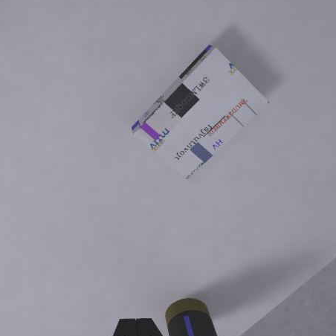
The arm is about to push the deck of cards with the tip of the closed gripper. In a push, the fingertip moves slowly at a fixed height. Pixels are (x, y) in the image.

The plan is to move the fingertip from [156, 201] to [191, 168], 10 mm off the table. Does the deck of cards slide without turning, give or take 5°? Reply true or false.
false
